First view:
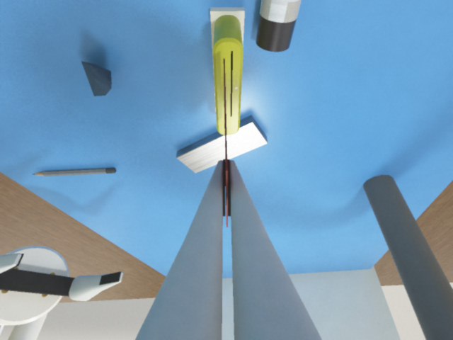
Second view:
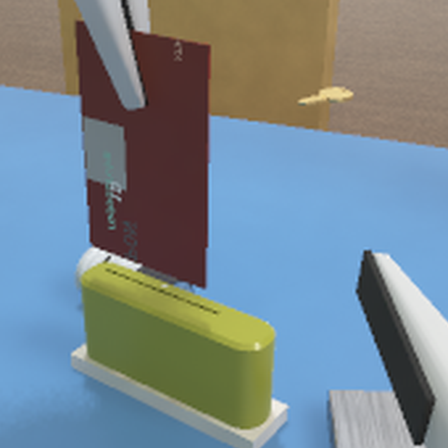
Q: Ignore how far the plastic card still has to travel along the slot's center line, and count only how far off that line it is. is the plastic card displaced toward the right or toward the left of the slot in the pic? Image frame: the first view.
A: toward the left
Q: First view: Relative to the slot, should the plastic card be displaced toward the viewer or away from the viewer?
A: Away from the viewer
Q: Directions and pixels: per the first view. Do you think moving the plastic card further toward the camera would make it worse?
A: Yes
